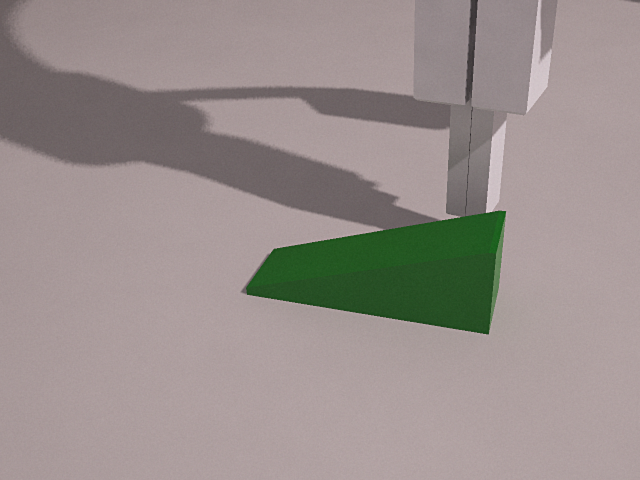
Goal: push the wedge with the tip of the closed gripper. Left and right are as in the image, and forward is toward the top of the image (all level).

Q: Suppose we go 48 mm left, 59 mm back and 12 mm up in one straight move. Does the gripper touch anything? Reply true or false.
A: true
